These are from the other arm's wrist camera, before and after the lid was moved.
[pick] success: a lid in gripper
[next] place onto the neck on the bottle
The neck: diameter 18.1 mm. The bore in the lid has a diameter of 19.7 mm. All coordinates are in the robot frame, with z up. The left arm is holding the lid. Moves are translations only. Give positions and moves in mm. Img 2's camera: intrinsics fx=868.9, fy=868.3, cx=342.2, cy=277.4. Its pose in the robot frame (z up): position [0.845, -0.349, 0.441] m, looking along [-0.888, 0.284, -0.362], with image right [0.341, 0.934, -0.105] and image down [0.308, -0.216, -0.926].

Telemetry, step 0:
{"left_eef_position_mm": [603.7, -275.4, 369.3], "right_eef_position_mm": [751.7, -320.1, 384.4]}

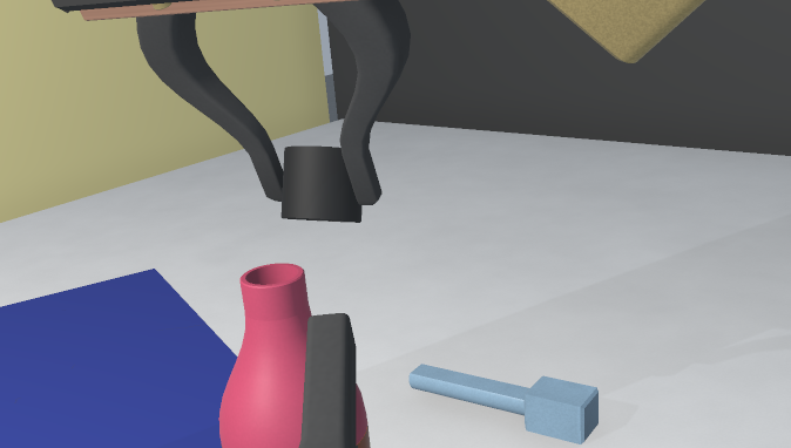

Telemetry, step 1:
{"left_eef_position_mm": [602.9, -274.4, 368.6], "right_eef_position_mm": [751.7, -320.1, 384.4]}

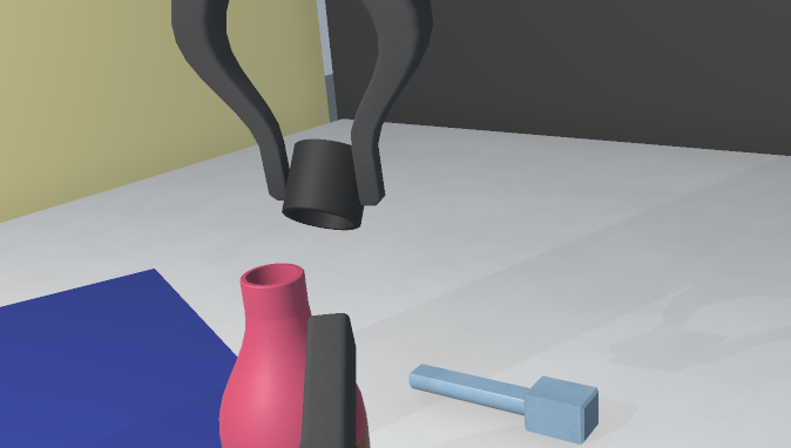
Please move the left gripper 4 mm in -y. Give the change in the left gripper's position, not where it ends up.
[0.0, -4.0, 0.0]
